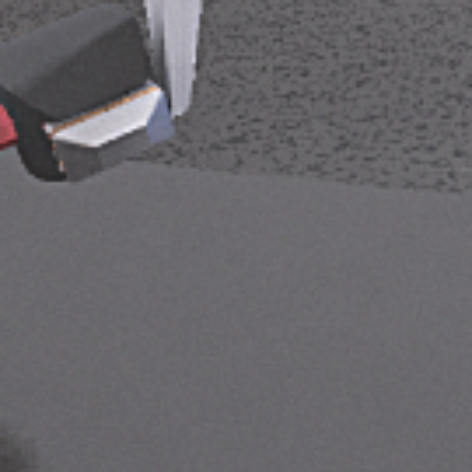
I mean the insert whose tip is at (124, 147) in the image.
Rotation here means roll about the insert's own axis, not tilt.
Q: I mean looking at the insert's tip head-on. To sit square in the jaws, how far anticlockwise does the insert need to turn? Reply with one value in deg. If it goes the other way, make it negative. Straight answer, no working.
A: -10
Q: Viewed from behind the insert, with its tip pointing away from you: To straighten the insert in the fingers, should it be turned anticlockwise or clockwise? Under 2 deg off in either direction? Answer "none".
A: anticlockwise
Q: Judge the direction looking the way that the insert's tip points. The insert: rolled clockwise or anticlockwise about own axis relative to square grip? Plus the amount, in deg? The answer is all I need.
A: 10 deg clockwise
